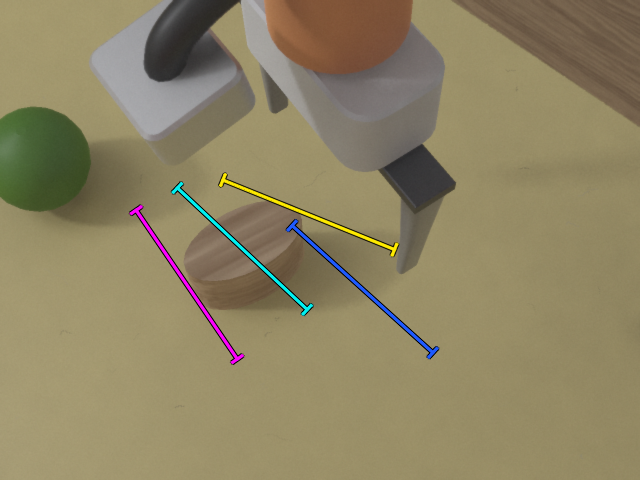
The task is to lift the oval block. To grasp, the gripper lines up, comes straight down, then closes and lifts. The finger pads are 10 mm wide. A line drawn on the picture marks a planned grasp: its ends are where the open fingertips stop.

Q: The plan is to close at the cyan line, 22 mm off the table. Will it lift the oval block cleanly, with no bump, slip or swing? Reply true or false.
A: true

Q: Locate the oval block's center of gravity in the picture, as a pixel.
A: (246, 256)
